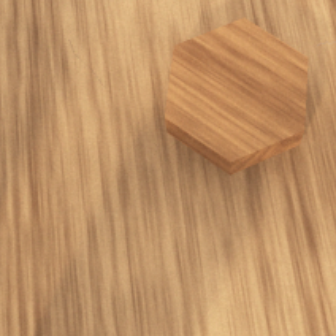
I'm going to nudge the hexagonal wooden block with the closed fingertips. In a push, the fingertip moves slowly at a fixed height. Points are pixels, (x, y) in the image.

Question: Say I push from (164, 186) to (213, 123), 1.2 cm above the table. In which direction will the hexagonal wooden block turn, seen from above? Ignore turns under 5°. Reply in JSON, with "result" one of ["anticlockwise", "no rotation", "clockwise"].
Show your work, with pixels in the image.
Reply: In the image, it goes mostly up.
The center of mass is at (237, 95).
The push's line passes through the center of mass.
Pushing up, through the center of mass, slides it with almost no turn.
Answer: {"result": "no rotation"}
